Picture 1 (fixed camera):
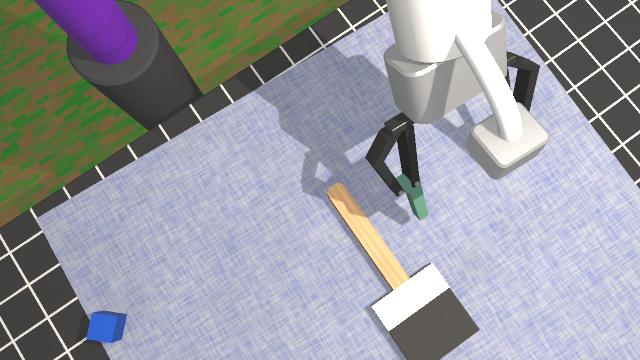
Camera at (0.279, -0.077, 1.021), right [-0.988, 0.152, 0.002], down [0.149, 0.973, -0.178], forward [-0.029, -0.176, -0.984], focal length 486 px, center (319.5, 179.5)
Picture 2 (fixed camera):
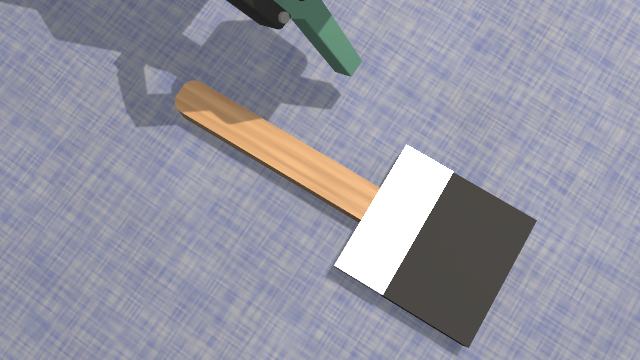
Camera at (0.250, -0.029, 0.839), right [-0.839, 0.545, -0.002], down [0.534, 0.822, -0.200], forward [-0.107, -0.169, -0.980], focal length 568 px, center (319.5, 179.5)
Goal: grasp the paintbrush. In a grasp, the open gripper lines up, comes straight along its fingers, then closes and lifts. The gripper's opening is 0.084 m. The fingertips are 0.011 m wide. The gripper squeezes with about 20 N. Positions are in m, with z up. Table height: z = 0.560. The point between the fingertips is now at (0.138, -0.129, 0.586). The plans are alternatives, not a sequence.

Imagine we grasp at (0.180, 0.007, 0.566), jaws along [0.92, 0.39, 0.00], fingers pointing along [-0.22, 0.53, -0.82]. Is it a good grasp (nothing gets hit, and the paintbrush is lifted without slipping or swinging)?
Yes

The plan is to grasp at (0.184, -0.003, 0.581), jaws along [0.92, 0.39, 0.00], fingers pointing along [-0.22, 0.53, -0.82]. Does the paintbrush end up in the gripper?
No
